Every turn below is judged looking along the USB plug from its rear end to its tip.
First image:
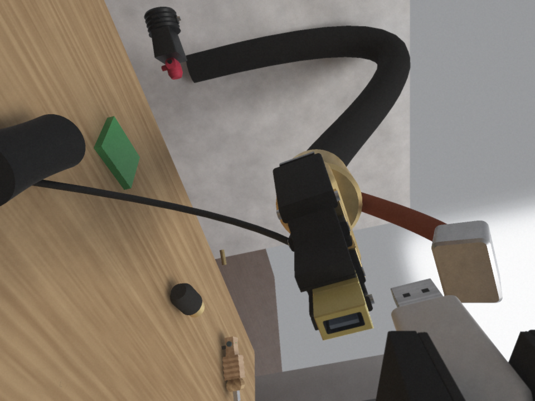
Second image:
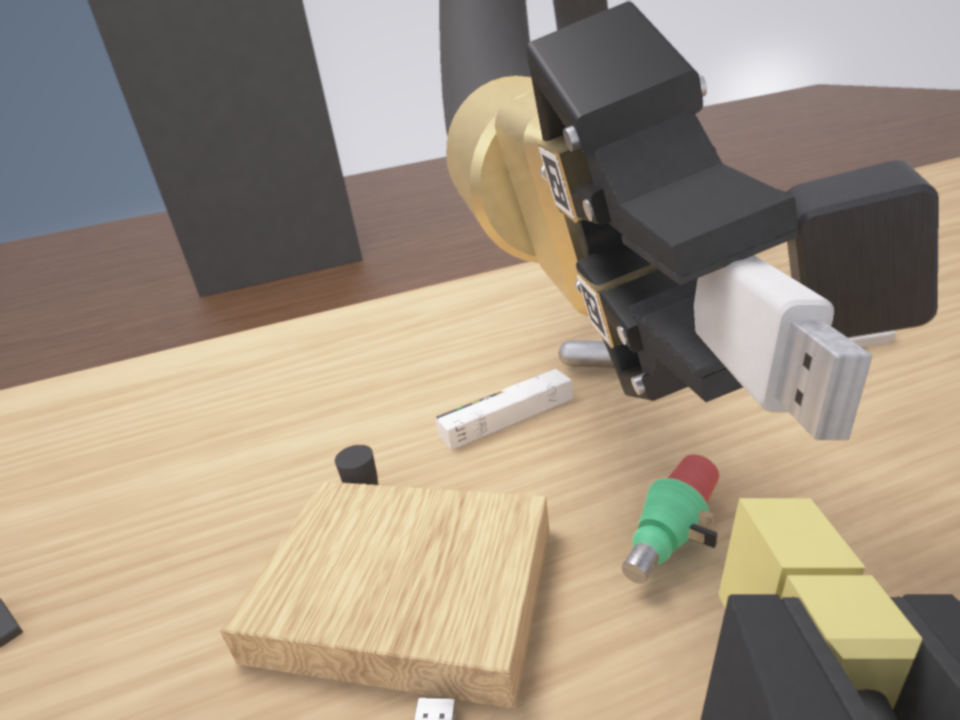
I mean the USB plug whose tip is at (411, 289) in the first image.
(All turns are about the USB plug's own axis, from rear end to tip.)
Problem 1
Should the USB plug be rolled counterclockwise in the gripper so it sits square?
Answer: No
